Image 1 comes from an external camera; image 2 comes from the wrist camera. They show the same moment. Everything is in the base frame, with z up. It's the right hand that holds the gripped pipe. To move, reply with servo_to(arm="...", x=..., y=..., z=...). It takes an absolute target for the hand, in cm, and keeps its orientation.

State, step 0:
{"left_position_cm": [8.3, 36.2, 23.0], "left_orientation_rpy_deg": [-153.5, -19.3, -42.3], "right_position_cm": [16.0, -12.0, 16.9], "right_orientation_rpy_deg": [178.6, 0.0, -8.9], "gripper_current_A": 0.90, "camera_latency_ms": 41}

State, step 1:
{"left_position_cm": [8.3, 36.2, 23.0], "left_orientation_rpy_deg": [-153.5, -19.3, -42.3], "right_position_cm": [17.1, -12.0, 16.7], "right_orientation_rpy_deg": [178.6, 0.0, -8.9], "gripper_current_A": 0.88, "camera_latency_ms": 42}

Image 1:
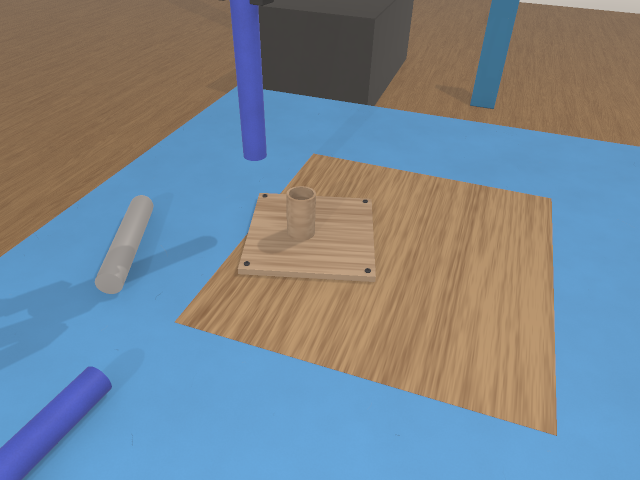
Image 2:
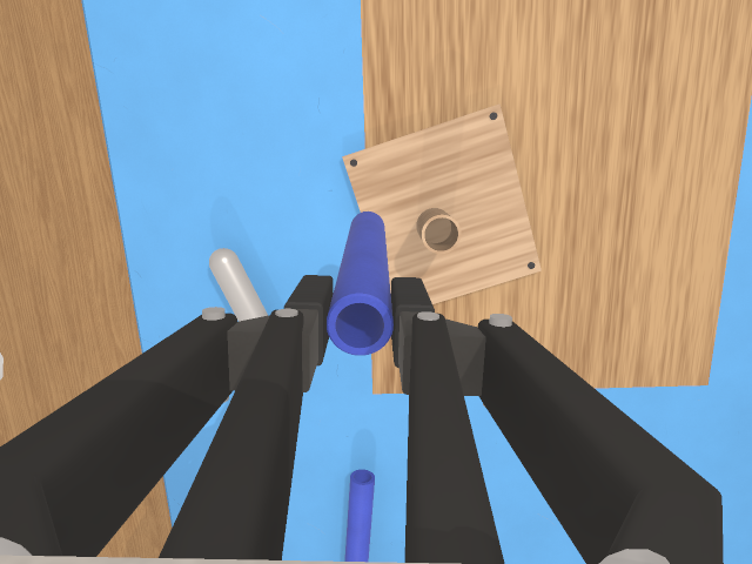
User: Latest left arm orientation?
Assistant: [-153.5, -19.3, -42.3]
